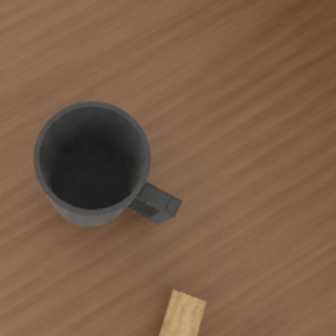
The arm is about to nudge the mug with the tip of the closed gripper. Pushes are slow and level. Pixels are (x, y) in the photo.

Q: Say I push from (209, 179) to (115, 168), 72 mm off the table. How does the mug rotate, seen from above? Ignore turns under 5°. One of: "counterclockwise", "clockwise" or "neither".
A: neither
